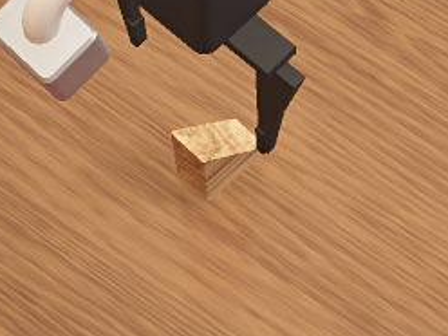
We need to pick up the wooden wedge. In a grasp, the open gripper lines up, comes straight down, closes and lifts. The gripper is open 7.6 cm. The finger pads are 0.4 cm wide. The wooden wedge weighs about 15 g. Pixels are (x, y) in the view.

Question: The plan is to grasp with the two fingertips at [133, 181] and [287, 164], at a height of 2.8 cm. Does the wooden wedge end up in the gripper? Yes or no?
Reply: No
